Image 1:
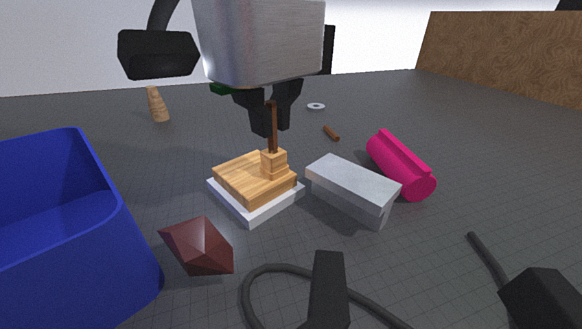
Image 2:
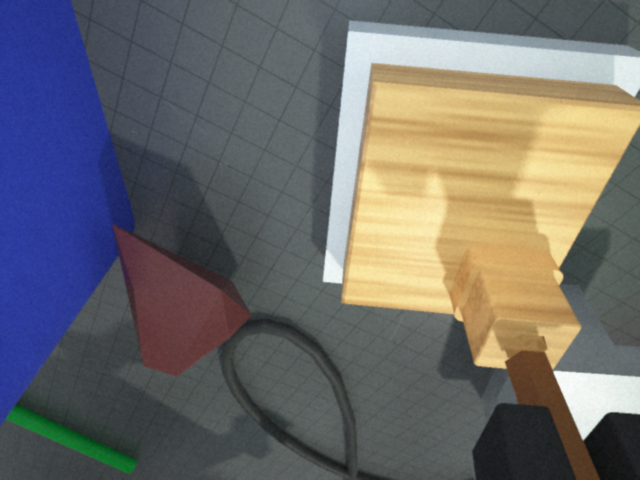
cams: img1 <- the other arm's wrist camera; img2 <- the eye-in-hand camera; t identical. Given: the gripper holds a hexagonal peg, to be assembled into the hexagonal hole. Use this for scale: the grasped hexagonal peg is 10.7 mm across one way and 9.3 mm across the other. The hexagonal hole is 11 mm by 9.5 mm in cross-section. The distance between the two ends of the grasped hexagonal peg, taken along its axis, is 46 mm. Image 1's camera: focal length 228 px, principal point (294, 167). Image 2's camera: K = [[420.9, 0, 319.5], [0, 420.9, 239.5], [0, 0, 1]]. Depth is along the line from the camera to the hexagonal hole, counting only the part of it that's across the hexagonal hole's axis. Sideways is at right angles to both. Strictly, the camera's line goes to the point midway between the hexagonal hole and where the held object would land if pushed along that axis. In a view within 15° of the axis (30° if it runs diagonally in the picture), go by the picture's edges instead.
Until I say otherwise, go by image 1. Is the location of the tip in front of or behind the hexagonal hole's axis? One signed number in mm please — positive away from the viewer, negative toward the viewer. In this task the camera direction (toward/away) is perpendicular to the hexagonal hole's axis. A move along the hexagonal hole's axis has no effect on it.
-1
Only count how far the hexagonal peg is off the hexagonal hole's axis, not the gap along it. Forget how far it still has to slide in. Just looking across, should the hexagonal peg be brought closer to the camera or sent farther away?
farther away
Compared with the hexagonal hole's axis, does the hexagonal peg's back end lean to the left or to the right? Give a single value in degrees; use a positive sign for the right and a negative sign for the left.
0
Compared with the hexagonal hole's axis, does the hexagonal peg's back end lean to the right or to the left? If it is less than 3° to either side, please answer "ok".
ok
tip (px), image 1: (272, 147)
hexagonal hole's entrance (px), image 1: (273, 151)
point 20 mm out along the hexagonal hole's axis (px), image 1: (272, 133)
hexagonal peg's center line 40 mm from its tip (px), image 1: (270, 108)
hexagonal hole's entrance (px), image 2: (525, 347)
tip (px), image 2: (526, 363)
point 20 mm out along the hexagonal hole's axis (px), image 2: (555, 424)
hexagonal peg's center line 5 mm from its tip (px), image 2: (533, 381)
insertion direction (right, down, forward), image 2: [0.07, -0.61, 0.79]
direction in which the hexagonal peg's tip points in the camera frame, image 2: [0.07, -0.61, 0.79]
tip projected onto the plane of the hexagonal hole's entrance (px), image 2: (521, 348)
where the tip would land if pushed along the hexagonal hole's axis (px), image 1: (272, 151)
